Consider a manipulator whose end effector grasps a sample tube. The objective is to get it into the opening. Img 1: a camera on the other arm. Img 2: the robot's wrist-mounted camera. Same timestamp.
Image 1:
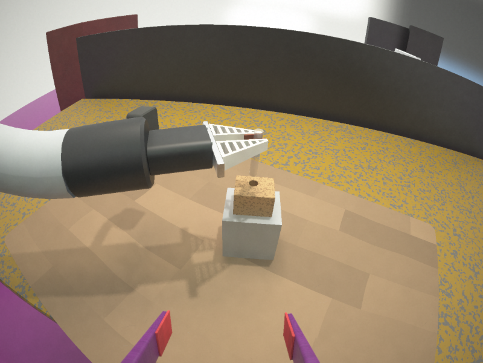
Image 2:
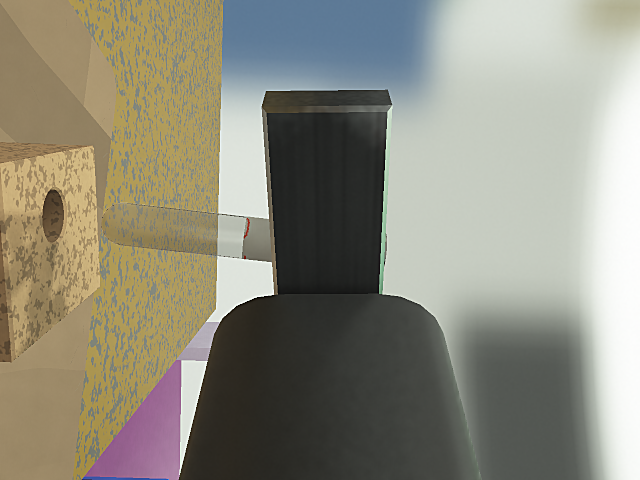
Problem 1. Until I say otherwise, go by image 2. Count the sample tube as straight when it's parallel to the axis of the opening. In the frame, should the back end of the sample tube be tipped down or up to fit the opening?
up

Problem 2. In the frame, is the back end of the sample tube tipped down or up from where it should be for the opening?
down

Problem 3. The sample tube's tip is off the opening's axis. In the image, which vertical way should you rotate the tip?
Down

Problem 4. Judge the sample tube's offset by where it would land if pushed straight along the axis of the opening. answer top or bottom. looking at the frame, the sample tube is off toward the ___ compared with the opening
bottom

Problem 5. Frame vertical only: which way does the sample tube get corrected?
Toward the top

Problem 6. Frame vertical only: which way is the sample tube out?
Toward the bottom

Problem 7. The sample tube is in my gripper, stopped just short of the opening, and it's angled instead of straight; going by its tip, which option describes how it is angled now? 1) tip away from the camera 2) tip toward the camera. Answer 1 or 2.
2

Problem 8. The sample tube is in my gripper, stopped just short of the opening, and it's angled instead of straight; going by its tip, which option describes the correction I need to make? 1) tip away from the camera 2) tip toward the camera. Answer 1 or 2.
1

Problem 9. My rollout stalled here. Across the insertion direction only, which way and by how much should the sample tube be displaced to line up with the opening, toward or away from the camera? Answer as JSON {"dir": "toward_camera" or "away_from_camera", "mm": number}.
{"dir": "away_from_camera", "mm": 1}

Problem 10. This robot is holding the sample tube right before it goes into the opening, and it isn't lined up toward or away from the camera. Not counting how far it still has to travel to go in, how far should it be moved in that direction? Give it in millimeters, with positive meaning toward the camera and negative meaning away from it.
-1 mm
